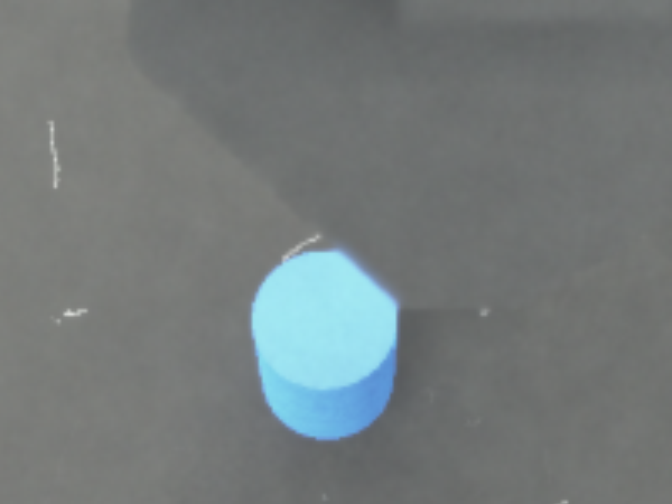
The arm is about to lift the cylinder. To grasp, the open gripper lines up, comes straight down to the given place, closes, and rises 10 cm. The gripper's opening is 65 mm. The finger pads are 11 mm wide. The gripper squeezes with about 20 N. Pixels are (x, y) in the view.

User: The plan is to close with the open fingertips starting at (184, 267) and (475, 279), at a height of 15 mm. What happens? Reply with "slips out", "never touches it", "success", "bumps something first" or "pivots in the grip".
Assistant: slips out
